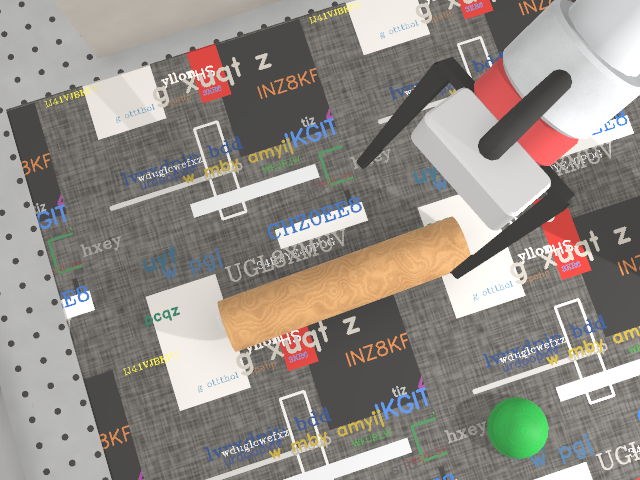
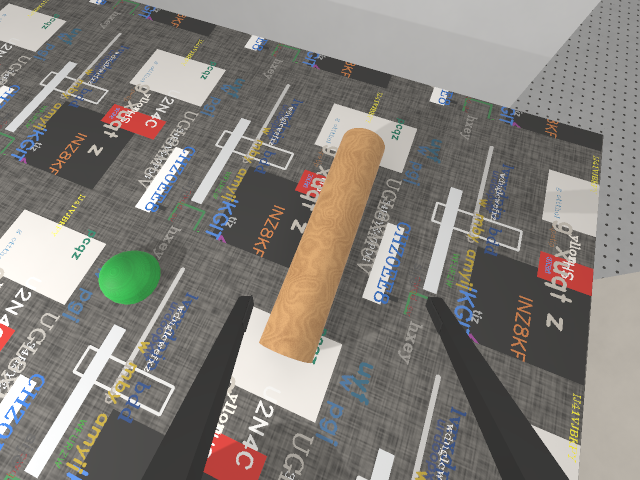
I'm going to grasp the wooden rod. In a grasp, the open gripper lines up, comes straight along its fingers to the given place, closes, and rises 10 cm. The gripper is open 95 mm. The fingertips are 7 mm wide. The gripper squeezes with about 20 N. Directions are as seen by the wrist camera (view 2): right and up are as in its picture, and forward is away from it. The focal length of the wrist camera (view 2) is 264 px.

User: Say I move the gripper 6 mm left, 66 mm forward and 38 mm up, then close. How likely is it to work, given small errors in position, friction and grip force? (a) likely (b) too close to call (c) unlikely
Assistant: b
